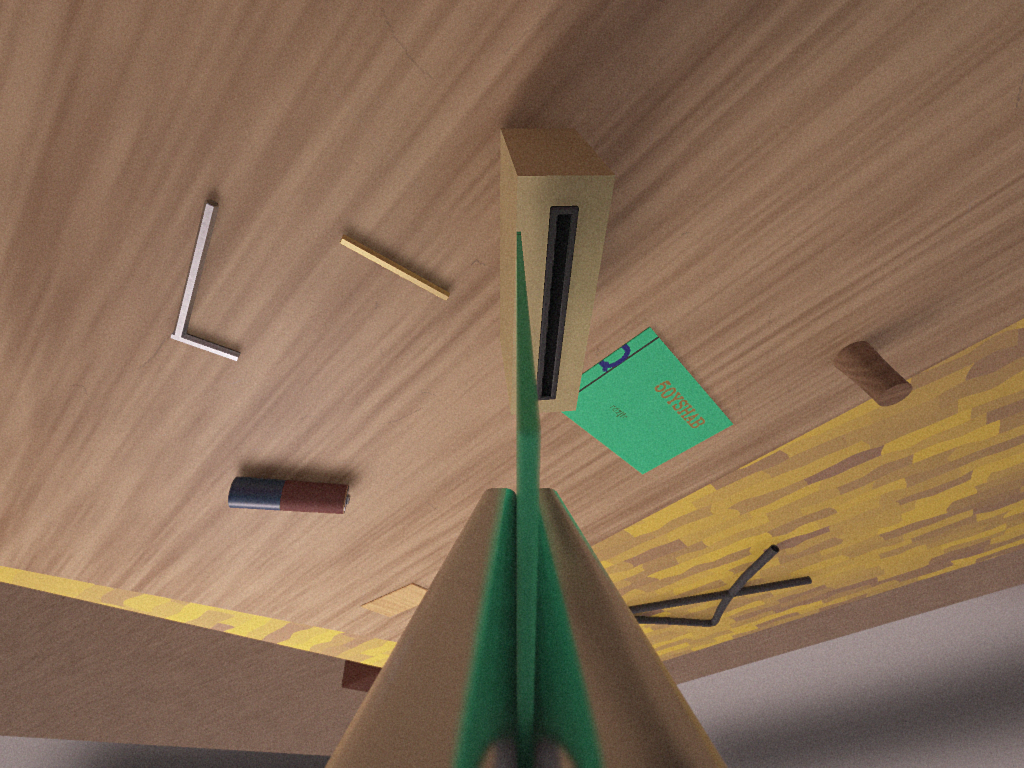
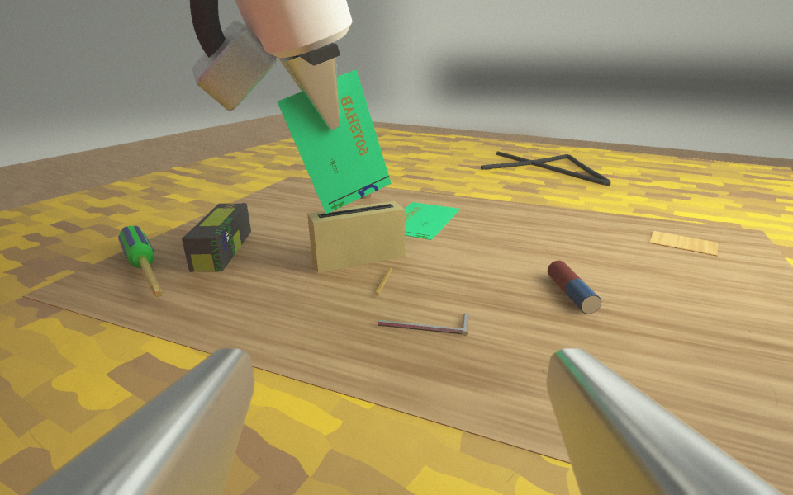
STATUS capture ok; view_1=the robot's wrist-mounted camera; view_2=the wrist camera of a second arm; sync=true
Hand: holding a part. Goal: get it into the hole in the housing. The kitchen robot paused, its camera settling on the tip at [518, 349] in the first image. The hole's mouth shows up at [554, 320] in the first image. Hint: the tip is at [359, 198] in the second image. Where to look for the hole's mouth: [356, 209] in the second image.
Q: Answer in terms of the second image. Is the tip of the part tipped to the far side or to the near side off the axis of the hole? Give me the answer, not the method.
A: far side
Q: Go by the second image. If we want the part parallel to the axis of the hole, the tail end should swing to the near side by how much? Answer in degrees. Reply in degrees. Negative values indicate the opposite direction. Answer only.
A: -12.0
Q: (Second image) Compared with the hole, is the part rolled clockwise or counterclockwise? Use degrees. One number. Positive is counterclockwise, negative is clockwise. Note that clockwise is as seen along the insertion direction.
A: 0.5
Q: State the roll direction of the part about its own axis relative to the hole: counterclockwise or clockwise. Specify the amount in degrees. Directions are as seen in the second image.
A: counterclockwise, 0.5°
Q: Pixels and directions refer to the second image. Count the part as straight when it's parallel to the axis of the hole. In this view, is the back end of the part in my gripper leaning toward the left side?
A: Yes
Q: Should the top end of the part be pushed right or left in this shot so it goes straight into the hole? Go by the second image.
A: Right.
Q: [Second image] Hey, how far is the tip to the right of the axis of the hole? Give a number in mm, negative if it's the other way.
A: 2.4
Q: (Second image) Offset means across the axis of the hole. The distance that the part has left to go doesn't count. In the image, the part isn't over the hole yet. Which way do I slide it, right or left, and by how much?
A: Left, 2.4 mm
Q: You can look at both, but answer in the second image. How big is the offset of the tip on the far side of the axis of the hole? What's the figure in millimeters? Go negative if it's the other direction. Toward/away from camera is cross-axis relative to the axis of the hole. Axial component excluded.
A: -10.9
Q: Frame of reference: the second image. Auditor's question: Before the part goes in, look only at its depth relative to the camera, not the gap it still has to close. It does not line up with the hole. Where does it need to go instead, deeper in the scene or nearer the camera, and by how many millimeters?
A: Deeper in the scene, 10.9 mm
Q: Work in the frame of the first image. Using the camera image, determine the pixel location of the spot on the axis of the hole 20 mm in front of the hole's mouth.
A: [569, 369]
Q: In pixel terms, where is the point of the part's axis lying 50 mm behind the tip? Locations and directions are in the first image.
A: [519, 470]
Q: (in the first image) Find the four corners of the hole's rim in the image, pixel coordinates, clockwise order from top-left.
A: [558, 215], [571, 215], [551, 396], [541, 397]
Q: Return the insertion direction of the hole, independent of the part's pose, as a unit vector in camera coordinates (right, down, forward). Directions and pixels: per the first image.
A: [-0.11, -0.67, 0.73]
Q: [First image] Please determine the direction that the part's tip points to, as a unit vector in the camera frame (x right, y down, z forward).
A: [0.00, -0.42, 0.91]
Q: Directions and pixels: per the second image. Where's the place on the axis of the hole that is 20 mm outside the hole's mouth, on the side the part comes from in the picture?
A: [355, 185]
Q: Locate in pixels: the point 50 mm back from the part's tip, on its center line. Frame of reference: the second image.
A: [336, 137]
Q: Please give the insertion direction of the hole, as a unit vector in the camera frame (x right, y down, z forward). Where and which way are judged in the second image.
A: [0.01, 0.91, 0.42]
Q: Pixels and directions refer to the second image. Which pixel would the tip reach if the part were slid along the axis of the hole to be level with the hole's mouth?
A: [359, 214]
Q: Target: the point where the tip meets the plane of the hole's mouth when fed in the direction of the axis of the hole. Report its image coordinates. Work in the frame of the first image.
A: [512, 319]
